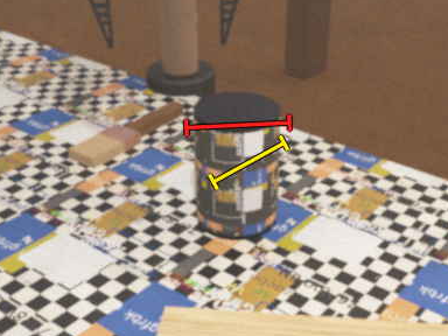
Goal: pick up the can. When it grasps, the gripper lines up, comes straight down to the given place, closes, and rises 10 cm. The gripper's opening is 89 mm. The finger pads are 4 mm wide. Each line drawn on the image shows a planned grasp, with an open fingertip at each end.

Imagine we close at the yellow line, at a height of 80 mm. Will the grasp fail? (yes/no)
yes
